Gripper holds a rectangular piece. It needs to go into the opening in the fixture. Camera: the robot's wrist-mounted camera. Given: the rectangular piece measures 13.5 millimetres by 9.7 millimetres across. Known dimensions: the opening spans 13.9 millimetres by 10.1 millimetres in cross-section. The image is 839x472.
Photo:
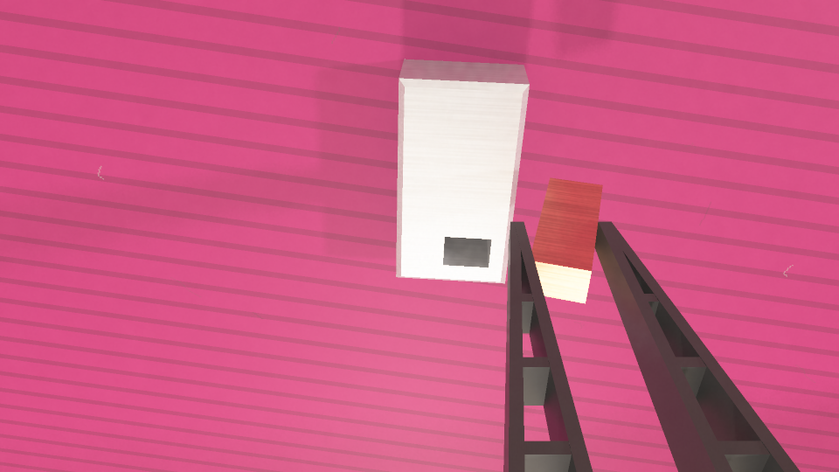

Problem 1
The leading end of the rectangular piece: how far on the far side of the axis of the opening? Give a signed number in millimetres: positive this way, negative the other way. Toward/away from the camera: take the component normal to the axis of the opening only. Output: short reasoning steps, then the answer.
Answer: Tip at (573, 196), opening at (466, 252)
Gap along the axis ≈ 9.7 mm
Pushed straight in, it lands at (568, 180)
Its miss has a component of 56.0 px to the near side
Scale that way ≈ 3.0 px/mm
Offset = 56.0 / 3.0 = 18.7 mm
Answer: -18.7
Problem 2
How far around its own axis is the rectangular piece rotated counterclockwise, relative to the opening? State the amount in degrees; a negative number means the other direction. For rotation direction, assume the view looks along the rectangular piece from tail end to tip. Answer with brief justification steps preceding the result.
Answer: Across its tip, its midline runs from (548, 193) to (599, 200)
Matched to the opening, that would run from (548, 192) to (599, 201)
So it's rolled about 2° counterclockwise
Answer: 2
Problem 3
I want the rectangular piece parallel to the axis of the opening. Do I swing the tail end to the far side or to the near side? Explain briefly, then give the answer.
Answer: If it were straight, the rectangular piece would be seen about 29° from end-on
It's seen about 34° from end-on
Its tail end leans 34 - 29 = 5° to the far side, so its tip points to the near side
Answer: near side
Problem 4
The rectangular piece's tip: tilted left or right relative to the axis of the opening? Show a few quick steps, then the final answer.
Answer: Tip at (573, 196)
30 mm back along its center line: (560, 268)
If it were straight, that would be at (594, 258)
The difference has a component of 34.3 px left
At about 4.52 px/mm, that's 34.3 / 4.52 = 7.6 mm
Its tail end leans asin(7.6 / 30) = 15° that way, so its tip points right
Answer: right
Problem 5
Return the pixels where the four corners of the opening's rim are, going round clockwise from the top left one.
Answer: (444, 236), (491, 239), (488, 267), (442, 265)
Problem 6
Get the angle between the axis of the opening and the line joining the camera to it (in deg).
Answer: 33°
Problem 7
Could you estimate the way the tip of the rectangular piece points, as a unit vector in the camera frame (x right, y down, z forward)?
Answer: [0.29, -0.60, 0.75]
